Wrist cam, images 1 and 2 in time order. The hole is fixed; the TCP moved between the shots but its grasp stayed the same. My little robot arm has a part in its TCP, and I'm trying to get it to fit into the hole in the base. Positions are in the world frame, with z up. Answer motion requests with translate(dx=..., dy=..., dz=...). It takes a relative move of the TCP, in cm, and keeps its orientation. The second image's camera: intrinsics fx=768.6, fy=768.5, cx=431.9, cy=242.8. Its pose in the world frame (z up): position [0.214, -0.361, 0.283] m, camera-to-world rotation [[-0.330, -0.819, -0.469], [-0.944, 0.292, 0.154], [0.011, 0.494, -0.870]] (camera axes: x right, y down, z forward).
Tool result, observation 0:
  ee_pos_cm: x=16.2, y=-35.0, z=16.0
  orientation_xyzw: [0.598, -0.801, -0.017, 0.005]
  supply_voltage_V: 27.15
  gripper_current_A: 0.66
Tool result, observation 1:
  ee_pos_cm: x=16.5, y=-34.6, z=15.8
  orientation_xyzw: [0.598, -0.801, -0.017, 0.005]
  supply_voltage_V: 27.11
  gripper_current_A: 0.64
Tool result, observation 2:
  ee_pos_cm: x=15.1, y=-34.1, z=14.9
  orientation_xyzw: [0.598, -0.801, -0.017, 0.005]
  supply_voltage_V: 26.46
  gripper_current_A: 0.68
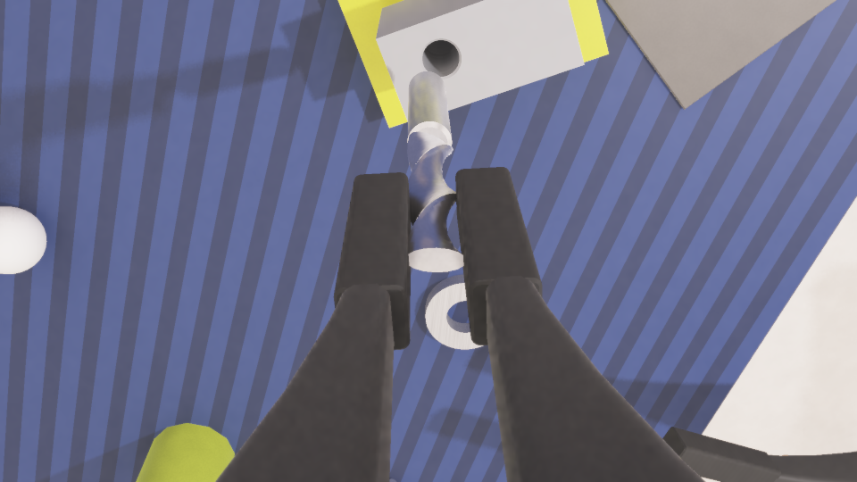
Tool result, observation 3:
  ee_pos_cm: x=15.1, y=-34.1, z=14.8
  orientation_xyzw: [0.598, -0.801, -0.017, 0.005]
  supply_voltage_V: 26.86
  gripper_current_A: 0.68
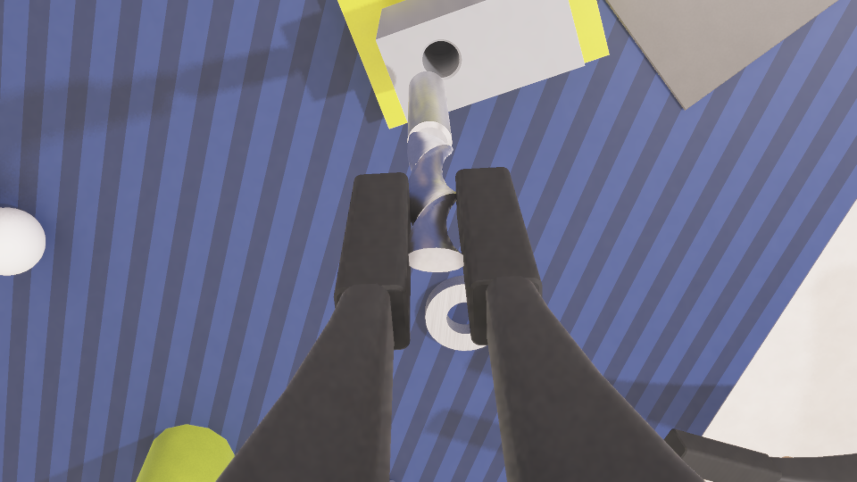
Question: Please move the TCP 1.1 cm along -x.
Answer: translate(dx=-1.1, dy=0.0, dz=0.0)

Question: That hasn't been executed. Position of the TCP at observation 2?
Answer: x=15.1, y=-34.1, z=14.9

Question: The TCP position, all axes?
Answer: x=15.1, y=-34.1, z=14.8
